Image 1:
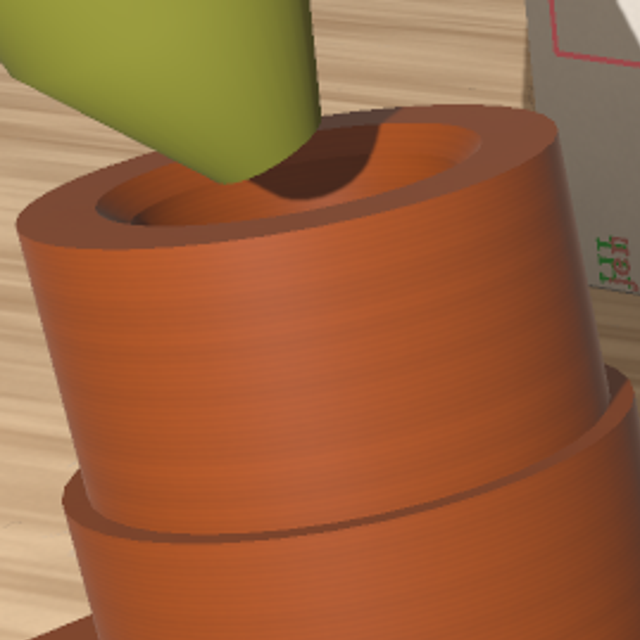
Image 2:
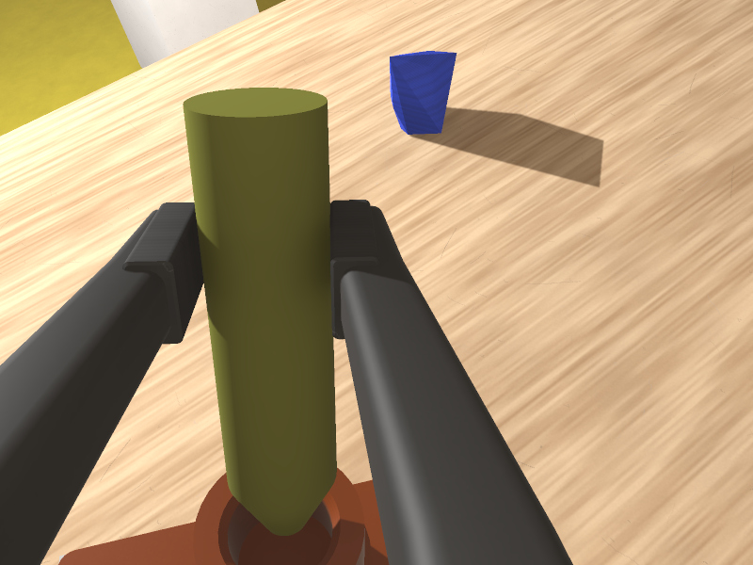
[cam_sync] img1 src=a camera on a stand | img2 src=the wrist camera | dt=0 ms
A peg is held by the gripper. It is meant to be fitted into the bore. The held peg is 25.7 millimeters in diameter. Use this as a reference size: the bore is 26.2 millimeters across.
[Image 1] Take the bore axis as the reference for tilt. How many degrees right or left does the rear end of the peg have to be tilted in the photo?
20.9° right.

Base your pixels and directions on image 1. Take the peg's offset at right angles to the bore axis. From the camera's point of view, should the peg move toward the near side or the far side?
Toward the near side.

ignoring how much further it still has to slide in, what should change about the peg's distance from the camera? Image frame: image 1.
make it closer

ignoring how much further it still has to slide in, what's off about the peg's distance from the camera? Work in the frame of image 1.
it's too far

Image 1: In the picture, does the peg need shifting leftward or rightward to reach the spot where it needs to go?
It needs shifting rightward.

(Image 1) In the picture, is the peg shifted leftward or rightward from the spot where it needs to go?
It's shifted leftward.

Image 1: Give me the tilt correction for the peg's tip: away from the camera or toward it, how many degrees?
Toward the camera, 7.5°

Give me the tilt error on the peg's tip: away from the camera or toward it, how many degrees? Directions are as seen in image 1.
Away from the camera, 7.5°

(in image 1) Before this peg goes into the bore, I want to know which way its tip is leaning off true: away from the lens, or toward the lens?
Away from the lens
